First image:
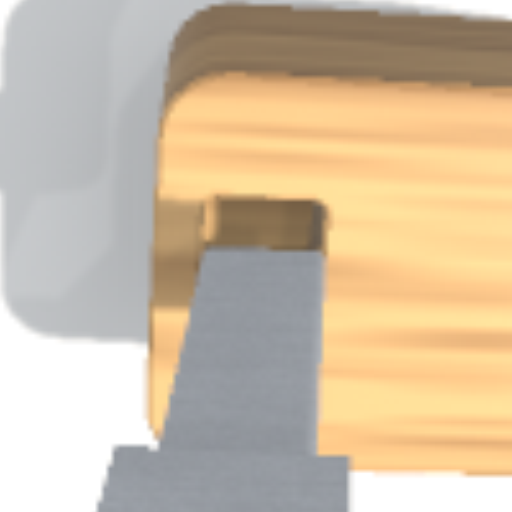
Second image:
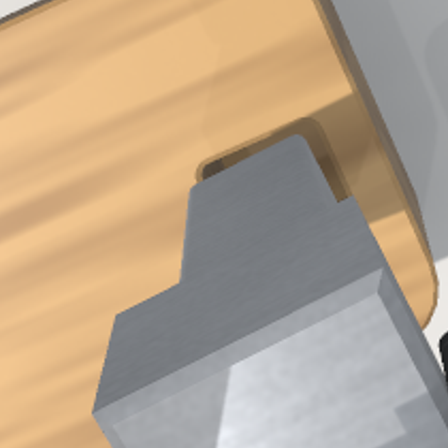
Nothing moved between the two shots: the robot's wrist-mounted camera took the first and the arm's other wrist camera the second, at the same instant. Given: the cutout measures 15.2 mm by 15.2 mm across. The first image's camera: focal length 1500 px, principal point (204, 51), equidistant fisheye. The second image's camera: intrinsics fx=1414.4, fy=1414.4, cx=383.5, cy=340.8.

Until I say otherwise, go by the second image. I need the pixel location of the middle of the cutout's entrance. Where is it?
(280, 200)
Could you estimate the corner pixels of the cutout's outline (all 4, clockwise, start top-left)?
(196, 169), (312, 118), (363, 231), (250, 279)
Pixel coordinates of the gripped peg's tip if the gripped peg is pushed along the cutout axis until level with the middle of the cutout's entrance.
(275, 192)
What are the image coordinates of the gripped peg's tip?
(272, 215)
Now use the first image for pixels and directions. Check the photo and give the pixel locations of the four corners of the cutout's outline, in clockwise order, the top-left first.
(205, 197), (325, 203), (315, 312), (198, 305)
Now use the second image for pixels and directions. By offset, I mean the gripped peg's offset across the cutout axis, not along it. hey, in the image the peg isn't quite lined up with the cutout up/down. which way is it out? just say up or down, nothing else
up
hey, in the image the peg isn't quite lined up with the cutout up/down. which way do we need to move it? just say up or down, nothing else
down
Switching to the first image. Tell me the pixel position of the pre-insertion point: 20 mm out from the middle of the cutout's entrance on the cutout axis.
(264, 325)
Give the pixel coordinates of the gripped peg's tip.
(263, 302)
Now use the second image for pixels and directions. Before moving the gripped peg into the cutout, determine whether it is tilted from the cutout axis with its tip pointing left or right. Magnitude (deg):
4 deg left
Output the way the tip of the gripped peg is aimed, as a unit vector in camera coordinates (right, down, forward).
[-0.11, -0.31, 0.94]
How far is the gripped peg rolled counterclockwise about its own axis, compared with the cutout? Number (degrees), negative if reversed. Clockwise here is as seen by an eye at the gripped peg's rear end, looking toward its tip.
3
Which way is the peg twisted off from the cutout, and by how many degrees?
Counterclockwise, 3°
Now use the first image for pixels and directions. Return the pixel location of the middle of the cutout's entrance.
(261, 255)
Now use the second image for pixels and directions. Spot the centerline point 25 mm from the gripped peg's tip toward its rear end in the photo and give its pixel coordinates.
(281, 273)
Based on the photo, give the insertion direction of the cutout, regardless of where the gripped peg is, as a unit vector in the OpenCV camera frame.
[-0.04, -0.34, 0.94]
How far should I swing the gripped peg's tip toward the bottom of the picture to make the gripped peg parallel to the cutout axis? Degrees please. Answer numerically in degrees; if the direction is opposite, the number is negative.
-1
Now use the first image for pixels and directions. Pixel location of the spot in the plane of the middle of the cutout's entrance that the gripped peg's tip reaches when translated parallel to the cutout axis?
(261, 264)
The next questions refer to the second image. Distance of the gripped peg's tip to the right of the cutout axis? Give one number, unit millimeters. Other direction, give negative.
-1
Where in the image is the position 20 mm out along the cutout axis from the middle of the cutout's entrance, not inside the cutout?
(275, 245)
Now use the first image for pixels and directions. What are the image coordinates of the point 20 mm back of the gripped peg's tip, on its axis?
(253, 379)
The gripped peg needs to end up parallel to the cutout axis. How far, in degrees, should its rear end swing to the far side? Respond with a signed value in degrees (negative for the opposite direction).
1
